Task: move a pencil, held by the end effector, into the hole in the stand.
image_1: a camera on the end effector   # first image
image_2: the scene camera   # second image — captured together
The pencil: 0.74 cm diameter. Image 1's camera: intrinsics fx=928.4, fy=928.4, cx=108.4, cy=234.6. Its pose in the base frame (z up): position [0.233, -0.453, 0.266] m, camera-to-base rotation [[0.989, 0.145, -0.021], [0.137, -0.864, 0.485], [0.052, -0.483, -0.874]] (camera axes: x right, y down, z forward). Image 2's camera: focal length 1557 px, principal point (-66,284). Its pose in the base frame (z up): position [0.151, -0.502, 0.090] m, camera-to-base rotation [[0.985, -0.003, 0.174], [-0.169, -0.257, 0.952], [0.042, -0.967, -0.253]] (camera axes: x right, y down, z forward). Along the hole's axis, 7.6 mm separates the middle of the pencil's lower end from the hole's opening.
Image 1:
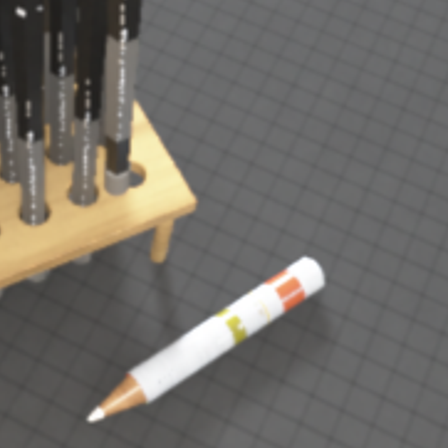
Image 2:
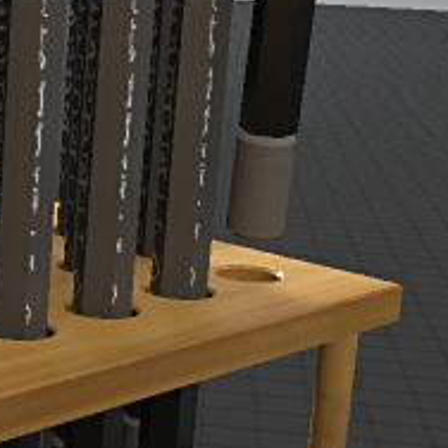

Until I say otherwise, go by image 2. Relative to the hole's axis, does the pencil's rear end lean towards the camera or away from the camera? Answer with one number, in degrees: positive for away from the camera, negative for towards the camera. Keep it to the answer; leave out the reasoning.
-8

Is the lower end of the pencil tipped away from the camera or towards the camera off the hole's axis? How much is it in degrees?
away, 8°

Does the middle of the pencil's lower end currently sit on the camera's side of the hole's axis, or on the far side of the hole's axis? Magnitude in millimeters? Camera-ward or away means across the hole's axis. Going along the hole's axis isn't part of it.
camera's side, 9.9 mm

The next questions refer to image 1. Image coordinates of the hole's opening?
(131,174)

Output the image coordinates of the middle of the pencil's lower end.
(116,185)

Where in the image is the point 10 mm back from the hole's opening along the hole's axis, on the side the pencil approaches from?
(133,155)

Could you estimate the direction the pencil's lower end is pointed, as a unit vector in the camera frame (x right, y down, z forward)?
[-0.01, 0.36, 0.93]

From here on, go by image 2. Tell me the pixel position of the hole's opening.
(248,273)

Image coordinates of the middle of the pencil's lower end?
(253,234)

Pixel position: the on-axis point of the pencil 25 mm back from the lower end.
(278,46)

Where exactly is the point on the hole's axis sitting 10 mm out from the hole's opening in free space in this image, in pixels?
(254,202)

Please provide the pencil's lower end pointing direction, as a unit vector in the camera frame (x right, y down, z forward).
[-0.04, 0.92, 0.39]

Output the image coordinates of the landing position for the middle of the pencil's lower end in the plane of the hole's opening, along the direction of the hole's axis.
(248,291)

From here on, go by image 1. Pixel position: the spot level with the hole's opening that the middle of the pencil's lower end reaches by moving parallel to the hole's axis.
(114,199)

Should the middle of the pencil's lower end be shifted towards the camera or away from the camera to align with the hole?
away

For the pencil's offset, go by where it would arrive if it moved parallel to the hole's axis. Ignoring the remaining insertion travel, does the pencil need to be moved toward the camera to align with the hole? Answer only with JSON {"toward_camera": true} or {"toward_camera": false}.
{"toward_camera": false}
